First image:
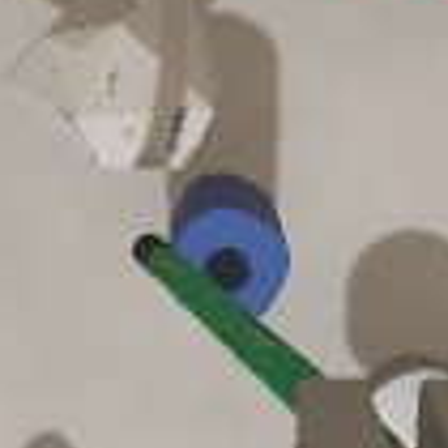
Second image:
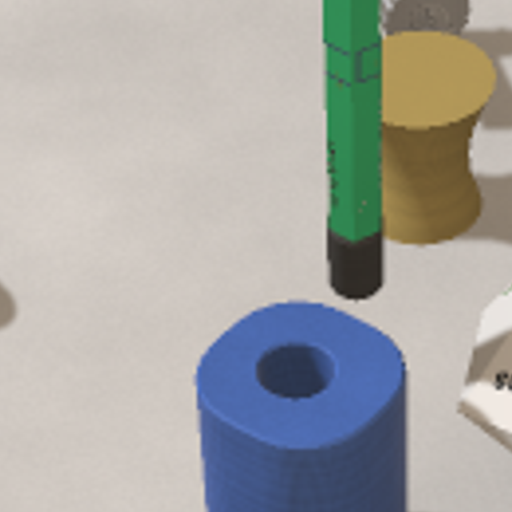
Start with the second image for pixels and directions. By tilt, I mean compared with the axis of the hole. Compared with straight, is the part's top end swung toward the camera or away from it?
The top end is swung toward the camera.
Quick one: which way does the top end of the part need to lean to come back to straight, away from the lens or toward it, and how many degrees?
Away from the lens, 14°
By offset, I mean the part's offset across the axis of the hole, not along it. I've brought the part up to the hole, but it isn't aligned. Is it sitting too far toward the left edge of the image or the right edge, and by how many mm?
The right edge, 8.2 mm
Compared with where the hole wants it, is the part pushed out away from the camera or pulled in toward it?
Pushed out
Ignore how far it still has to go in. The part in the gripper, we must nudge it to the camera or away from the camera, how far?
To the camera, 15.2 mm.
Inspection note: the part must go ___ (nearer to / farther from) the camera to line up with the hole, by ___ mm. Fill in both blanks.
Nearer to, 15.2 mm
